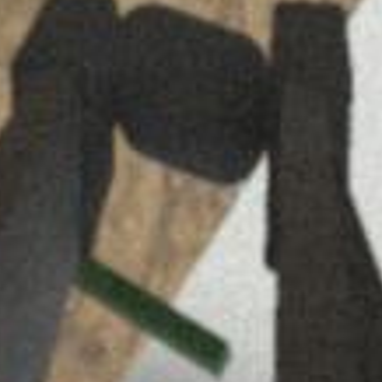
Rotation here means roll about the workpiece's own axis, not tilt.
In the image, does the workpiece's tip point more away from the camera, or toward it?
Away
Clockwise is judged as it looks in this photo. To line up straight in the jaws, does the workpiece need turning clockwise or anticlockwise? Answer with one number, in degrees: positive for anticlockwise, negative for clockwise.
+19
